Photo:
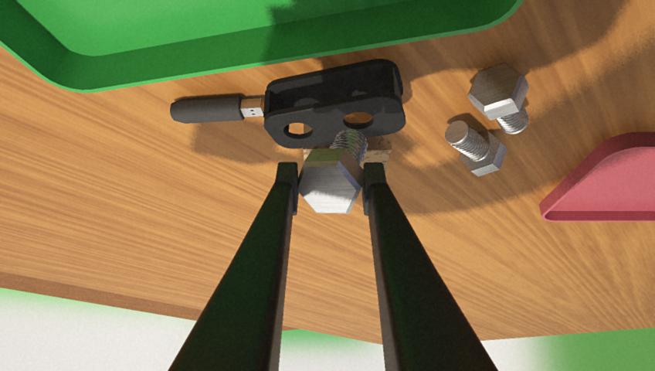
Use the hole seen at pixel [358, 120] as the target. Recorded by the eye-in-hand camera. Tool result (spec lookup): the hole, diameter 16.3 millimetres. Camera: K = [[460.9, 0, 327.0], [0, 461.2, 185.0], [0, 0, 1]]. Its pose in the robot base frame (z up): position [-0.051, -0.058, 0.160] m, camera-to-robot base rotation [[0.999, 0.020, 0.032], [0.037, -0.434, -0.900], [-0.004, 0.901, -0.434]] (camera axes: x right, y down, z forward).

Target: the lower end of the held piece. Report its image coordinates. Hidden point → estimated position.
x=351, y=143

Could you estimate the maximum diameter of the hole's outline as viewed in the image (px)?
31

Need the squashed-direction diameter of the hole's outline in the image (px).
17

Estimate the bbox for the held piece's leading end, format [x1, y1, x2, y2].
[336, 129, 366, 156]

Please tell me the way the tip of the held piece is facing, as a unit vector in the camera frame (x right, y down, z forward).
[0.29, -0.53, 0.80]

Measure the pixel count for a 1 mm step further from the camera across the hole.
1.1

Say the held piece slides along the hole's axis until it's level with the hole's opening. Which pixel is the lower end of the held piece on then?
x=350, y=101

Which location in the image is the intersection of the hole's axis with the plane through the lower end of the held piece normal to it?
x=359, y=161

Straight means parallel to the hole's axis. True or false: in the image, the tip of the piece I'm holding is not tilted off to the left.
True

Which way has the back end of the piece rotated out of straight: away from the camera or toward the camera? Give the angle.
Toward the camera, 32°

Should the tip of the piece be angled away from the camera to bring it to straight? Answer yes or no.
no

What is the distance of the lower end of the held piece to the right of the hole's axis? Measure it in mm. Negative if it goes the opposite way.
-3.7

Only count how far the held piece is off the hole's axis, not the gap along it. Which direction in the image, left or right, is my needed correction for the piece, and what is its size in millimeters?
Right, 3.7 mm

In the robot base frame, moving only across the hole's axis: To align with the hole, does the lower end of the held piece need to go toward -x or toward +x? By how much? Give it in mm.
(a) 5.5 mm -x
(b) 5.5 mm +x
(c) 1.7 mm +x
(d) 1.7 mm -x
b

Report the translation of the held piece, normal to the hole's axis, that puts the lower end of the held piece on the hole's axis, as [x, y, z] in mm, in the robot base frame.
[5.5, -17.2, 0.0]

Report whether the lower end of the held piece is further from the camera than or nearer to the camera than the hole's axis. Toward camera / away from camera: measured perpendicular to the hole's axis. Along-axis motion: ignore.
nearer

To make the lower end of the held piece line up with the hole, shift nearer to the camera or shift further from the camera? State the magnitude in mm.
17.7 mm further

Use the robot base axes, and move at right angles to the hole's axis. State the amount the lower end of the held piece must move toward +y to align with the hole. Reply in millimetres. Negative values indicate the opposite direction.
-17.2

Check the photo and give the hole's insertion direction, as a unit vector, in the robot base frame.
[0.00, 0.00, -1.00]
